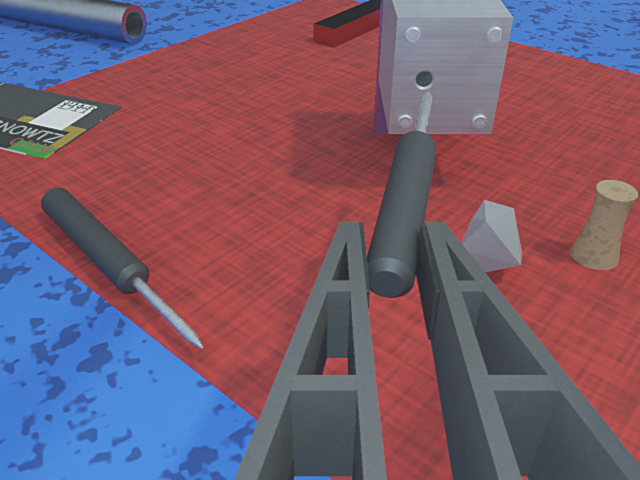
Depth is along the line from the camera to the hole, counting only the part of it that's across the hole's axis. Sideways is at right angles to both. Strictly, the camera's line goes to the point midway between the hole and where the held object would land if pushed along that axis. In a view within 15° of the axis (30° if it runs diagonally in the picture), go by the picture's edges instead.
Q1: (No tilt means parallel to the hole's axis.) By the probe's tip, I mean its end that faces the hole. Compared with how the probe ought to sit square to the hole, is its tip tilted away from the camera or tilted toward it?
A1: Away from the camera
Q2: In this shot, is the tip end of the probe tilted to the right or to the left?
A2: It's tilted to the right.
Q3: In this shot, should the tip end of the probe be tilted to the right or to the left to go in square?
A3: It should be tilted to the left.
